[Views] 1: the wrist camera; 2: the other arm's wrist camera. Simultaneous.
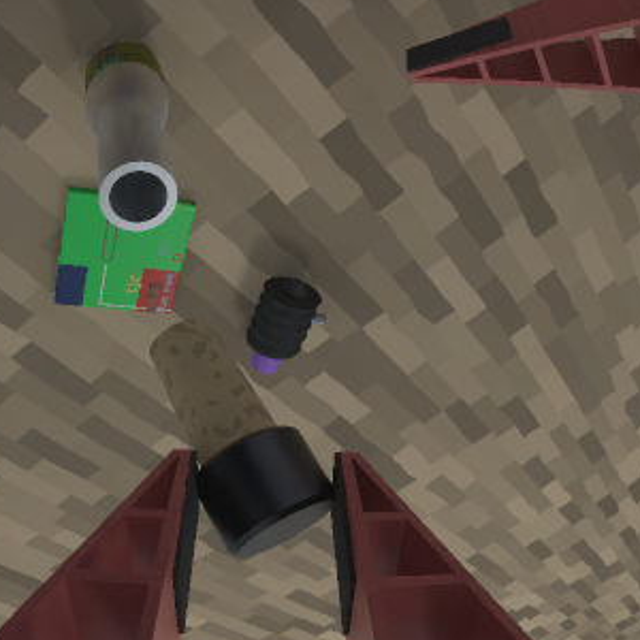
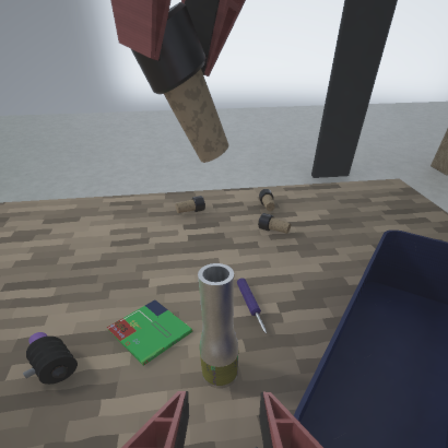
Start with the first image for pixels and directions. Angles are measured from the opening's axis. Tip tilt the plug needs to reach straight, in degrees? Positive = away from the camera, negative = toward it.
+20°

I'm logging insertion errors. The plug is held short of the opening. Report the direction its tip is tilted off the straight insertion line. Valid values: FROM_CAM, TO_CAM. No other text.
TO_CAM

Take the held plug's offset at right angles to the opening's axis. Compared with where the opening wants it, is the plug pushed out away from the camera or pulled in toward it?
Pulled in

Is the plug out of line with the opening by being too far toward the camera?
Yes

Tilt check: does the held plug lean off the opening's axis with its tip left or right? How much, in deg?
Left, 16 degrees

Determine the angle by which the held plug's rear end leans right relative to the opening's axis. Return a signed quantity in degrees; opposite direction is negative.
16

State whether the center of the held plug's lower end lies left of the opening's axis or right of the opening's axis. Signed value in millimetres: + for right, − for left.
4

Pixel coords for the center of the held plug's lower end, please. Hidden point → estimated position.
[180, 340]

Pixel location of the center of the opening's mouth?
[138, 197]

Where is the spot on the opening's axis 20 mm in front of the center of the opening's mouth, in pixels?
[144, 239]

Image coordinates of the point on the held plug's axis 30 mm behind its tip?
[261, 485]

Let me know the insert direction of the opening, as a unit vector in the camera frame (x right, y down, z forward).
[-0.23, -0.59, 0.77]

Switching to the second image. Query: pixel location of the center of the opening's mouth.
[216, 273]

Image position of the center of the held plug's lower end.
[214, 152]

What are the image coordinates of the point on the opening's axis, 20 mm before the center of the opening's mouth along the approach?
[214, 240]

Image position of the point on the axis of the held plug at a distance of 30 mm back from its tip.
[170, 56]

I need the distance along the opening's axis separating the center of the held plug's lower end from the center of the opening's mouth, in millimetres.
60 mm

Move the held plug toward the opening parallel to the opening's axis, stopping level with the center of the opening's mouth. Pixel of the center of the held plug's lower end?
[218, 279]

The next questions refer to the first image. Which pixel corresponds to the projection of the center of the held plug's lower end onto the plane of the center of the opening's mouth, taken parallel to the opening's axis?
[151, 181]
